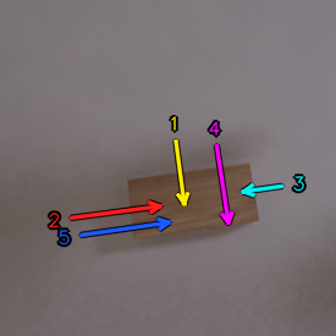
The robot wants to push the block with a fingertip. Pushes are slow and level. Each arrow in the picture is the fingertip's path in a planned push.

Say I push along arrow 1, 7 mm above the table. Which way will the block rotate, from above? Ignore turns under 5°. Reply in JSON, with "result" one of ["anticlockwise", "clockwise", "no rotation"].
{"result": "anticlockwise"}
